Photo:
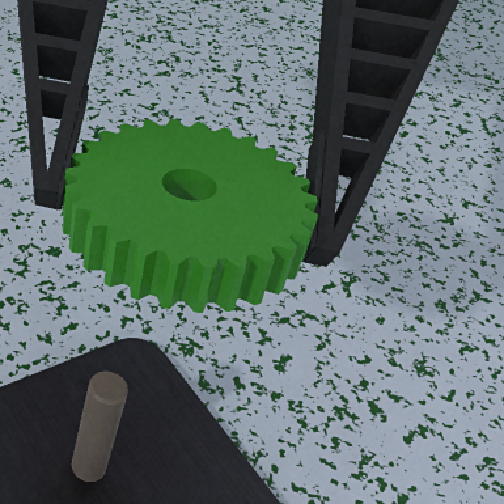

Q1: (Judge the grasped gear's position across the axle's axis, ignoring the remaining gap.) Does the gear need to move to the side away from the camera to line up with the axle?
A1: Yes
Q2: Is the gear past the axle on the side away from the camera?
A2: No
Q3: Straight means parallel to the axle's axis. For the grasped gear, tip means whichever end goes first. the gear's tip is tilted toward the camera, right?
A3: yes
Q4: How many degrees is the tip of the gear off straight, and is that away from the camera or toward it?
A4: 5°, toward the camera
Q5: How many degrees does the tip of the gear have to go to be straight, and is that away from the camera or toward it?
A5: 5°, away from the camera
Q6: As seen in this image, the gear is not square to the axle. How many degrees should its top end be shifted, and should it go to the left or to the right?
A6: 4 degrees, to the right
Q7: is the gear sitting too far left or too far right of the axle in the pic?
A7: too far right
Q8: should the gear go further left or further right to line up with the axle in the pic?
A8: further left
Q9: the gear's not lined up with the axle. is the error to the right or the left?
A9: to the right
